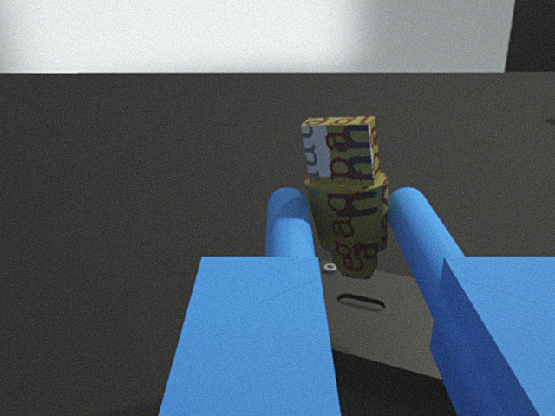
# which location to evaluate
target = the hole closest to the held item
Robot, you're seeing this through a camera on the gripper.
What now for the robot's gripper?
Swing the held item's top 7 degrees to the right and 3 degrees further from the camera, pivoting on its lower end. Move the held item 1.4 mm to the right and 6.8 mm further from the camera. Then guide it straight in.

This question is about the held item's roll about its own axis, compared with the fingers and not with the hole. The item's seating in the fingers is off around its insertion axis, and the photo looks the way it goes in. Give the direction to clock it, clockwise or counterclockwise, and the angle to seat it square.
counterclockwise, 26°

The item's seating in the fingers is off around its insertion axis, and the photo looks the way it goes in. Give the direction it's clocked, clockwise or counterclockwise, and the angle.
clockwise, 26°

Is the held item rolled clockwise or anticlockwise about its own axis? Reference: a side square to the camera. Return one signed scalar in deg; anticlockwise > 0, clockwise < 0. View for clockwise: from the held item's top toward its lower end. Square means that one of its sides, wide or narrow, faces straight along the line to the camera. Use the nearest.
-22
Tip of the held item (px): (356, 275)
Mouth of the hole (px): (360, 302)
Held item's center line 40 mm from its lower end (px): (340, 145)
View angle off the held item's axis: 55 degrees
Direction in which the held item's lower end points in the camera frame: [0.17, 0.88, 0.44]
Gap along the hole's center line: 14.1 mm
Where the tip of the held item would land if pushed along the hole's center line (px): (355, 315)
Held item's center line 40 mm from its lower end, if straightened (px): (360, 141)
